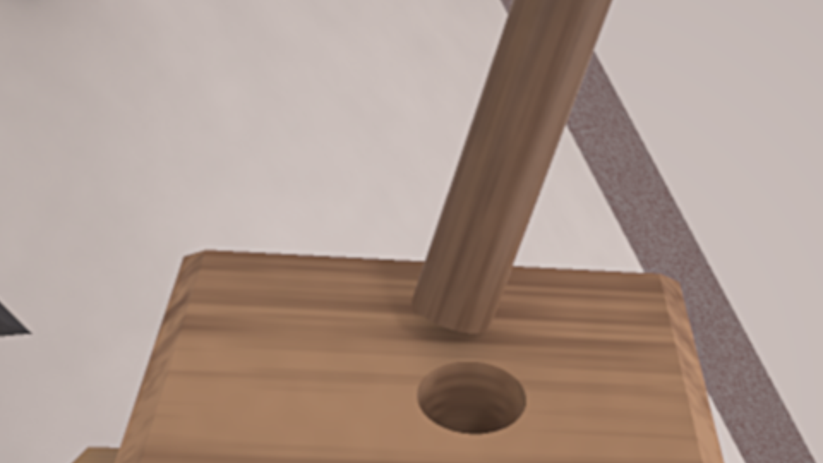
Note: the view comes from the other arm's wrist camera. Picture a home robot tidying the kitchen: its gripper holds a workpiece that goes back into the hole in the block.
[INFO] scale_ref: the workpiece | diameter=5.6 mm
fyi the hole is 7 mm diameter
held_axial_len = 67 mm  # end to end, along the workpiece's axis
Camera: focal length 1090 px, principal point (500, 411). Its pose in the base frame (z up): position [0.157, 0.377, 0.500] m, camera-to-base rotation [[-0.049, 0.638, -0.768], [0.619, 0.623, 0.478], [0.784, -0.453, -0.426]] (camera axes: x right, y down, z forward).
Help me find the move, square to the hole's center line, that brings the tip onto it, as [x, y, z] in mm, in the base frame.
[6.9, 1.6, 1.3]
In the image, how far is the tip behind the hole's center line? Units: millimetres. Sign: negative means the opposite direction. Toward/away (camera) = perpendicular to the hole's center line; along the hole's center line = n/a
7.0
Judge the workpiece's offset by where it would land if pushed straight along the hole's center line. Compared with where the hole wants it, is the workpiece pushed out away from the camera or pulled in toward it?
Pushed out
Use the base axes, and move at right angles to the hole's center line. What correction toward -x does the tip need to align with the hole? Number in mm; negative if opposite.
-6.9
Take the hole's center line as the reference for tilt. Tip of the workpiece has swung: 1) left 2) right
1
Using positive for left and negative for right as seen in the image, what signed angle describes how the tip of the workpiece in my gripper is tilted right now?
15°
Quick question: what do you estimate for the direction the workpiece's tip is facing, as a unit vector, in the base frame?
[0.24, 0.52, -0.82]
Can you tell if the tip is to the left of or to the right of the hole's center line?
left
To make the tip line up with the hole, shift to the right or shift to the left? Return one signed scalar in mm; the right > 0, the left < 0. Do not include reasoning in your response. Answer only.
1.8
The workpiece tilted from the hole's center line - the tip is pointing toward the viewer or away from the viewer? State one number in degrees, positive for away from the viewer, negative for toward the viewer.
-16
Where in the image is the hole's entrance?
(471, 396)
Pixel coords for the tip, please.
(450, 313)
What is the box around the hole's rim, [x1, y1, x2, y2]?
[417, 361, 526, 434]
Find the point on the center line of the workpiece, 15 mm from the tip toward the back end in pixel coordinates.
(527, 97)
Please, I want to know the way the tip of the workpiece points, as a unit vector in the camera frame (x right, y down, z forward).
[-0.33, 0.85, 0.42]
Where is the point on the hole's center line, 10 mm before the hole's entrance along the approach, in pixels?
(482, 265)
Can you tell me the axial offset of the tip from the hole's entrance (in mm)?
1.1 mm
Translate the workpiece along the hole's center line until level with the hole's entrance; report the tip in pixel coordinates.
(450, 326)
